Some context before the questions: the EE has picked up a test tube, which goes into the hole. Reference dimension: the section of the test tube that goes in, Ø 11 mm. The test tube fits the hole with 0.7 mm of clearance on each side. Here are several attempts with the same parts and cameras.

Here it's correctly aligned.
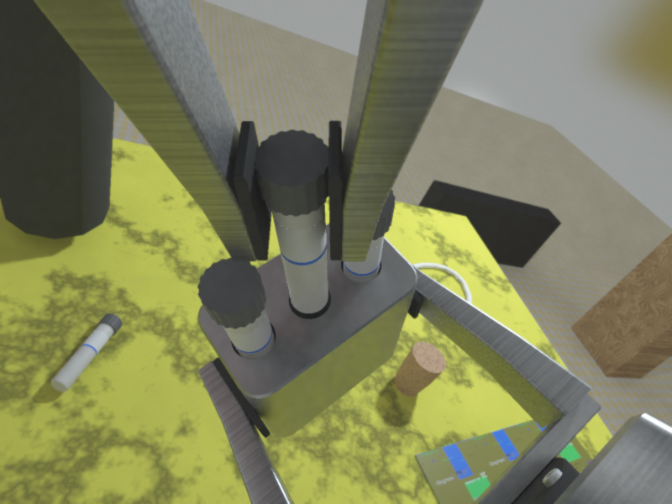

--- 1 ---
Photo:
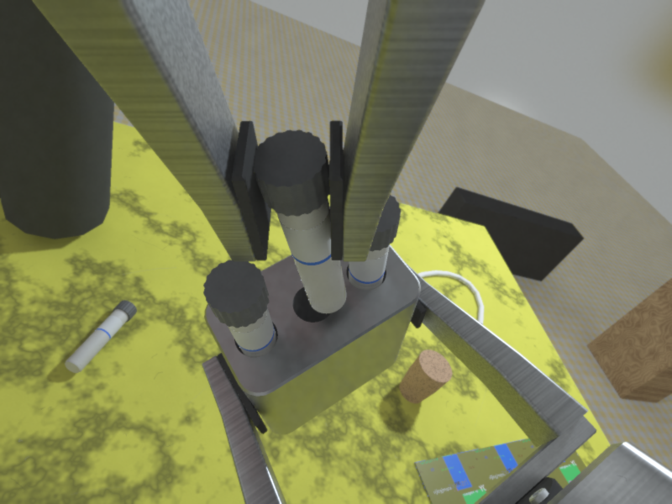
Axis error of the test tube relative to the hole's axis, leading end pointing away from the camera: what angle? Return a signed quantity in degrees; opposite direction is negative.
-1
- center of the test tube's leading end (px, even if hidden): (327, 297)

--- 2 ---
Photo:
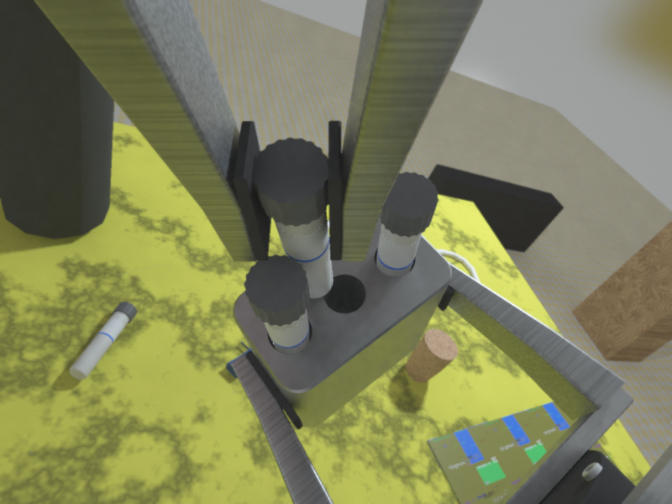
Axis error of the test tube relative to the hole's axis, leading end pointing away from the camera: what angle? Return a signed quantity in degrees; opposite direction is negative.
6
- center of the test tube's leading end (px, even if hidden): (314, 281)

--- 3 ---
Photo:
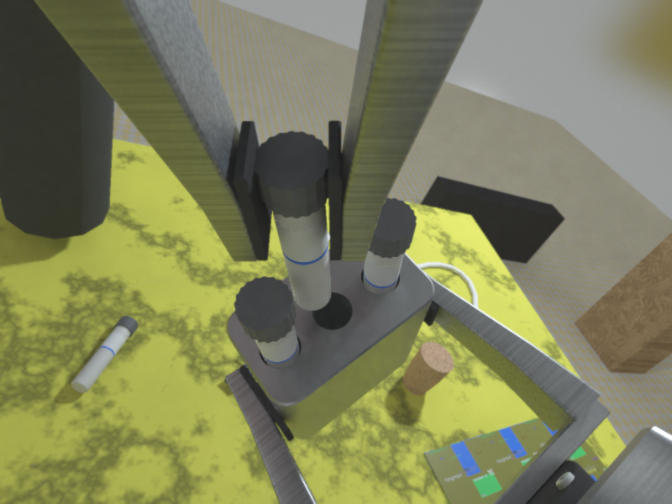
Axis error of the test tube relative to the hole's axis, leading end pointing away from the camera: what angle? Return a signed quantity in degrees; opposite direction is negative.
1
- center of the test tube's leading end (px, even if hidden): (312, 294)

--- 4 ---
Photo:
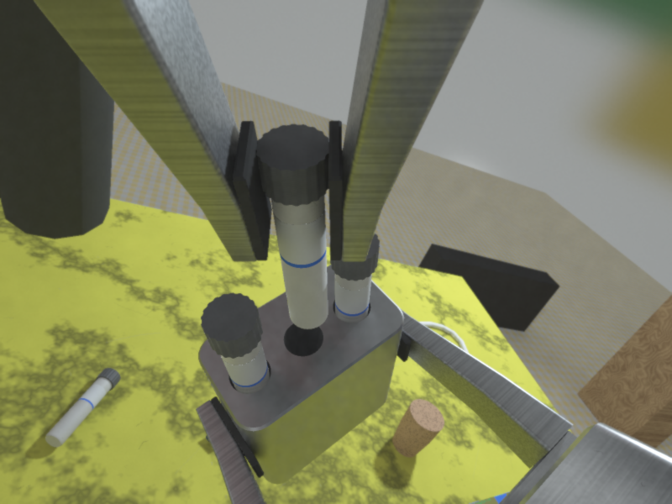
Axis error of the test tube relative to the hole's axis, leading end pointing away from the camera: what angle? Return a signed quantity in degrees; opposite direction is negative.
0
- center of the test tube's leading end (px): (308, 313)

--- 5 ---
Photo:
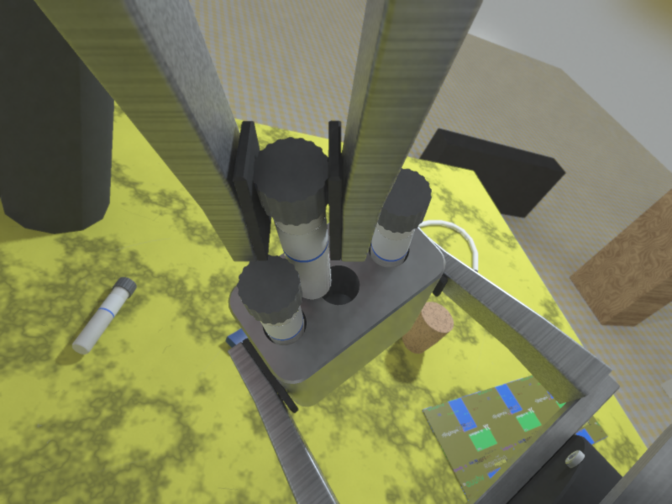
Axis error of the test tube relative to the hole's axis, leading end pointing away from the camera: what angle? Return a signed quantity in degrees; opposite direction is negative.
0
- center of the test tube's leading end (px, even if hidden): (312, 282)

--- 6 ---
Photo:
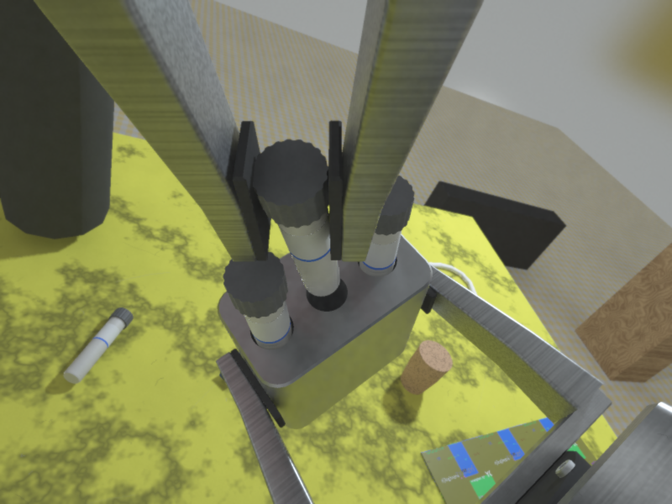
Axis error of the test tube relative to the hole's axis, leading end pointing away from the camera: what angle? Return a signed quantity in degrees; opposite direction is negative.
8
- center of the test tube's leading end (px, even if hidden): (322, 279)

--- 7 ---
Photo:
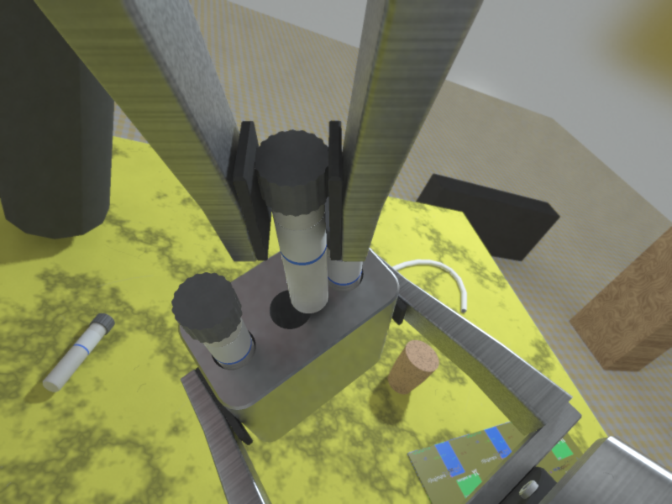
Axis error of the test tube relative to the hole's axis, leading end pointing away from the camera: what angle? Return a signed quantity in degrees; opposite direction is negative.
-1
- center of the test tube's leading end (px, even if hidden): (309, 297)
